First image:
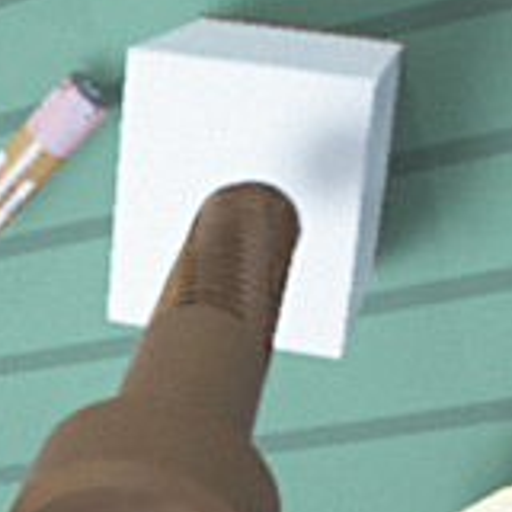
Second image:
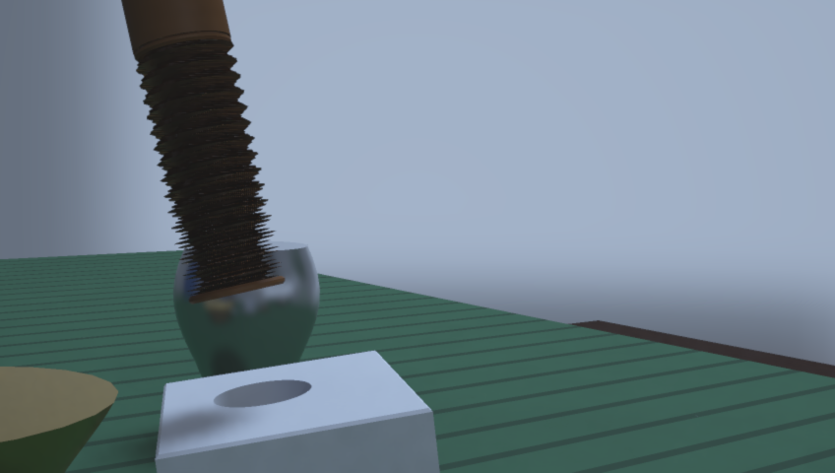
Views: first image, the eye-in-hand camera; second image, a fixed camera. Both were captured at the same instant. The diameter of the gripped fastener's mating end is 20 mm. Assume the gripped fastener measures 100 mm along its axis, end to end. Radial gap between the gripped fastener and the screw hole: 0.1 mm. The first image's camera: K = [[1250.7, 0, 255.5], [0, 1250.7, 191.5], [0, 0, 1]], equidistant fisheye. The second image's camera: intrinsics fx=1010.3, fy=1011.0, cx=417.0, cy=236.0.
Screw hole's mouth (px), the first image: (253, 227)
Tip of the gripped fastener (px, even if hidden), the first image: (245, 228)
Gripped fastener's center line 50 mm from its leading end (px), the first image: (200, 365)
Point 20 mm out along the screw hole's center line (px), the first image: (231, 255)
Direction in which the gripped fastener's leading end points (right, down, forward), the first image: [0.12, -0.37, 0.92]
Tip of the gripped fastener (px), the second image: (238, 293)
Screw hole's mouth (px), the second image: (262, 393)
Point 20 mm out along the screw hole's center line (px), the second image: (250, 297)
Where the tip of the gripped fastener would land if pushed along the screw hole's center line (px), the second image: (252, 402)
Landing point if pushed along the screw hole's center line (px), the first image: (268, 200)
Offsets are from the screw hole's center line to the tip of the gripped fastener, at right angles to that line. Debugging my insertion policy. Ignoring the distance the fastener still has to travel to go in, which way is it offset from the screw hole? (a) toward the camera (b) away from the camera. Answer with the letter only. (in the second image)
a
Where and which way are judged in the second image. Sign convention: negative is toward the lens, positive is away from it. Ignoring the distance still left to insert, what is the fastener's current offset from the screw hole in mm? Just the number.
-6.1
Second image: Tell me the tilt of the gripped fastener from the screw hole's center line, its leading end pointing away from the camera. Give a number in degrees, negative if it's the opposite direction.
-8
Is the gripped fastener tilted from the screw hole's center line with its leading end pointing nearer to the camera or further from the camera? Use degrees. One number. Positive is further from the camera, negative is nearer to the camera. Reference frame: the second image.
-8
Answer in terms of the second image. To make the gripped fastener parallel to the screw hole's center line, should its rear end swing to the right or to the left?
Right
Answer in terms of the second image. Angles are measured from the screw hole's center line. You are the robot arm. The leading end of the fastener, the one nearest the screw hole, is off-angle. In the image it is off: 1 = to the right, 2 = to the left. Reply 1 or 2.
1
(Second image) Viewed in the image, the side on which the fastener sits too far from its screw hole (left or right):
Left
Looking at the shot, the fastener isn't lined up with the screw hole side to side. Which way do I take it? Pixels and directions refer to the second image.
Right
